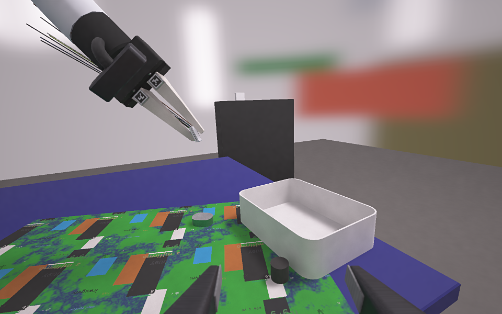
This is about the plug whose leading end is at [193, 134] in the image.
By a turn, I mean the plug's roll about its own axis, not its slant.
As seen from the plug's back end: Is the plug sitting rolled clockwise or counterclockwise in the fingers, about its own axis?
counterclockwise
